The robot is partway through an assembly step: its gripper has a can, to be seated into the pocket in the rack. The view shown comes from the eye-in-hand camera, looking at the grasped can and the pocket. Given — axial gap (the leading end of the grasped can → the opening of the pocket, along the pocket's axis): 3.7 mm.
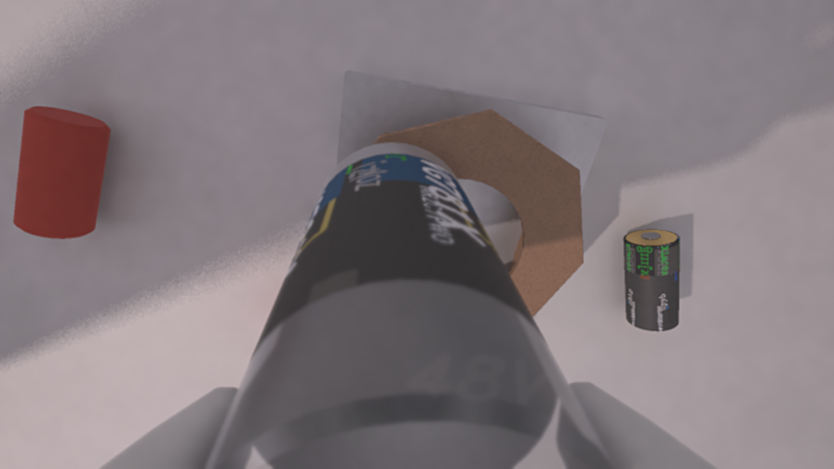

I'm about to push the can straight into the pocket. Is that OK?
Not yet. Tilt the can's back end 2.6° to the left, pivoting on its leading end. Move the can 25.0 mm to the right and 20.8 mm away from the viewer. Then slide it straight in.
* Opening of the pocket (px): (453, 246)
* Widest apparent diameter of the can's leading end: 135 px
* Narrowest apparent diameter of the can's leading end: 124 px
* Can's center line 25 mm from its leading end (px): (394, 240)
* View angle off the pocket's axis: 28.5°
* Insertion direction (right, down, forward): [-0.03, -0.44, 0.90]
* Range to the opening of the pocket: 18.1 cm
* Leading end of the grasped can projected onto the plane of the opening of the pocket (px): (393, 210)
